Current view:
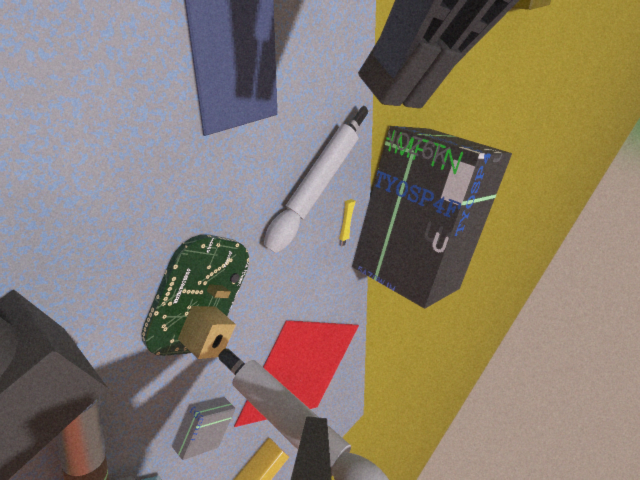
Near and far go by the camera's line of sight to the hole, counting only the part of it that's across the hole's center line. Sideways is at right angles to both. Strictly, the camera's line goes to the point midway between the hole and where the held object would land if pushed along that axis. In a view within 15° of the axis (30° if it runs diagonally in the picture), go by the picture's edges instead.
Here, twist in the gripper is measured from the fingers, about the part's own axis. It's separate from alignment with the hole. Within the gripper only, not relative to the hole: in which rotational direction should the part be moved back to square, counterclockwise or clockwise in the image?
Clockwise
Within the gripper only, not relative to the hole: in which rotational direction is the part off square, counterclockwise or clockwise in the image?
Counterclockwise
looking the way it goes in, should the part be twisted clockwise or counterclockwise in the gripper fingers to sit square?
clockwise
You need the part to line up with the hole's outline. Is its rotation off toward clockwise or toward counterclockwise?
It's off toward clockwise.
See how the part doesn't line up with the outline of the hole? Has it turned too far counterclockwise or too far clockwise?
clockwise
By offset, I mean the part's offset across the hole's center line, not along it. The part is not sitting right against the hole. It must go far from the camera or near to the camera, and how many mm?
Far from the camera, by 3.2 mm.
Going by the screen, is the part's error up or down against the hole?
The error is down on the screen.
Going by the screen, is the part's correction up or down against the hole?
The correction is up on the screen.
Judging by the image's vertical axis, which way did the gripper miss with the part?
Down
